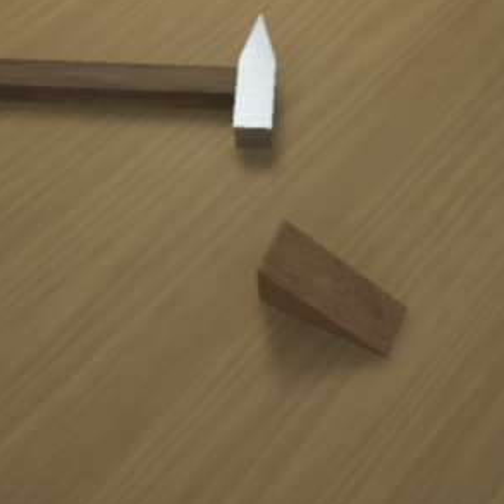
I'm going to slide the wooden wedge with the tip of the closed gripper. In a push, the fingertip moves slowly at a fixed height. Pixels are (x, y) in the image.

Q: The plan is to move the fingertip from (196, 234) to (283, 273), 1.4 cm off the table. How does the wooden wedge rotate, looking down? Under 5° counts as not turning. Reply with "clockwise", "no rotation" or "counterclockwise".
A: no rotation
